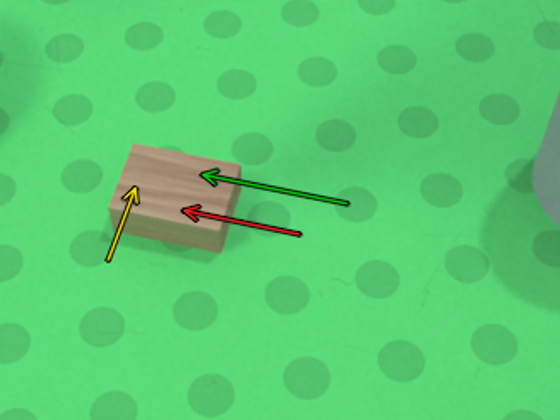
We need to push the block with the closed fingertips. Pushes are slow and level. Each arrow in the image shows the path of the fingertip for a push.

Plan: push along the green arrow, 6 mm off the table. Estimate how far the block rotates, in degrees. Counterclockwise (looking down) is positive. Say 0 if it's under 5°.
22
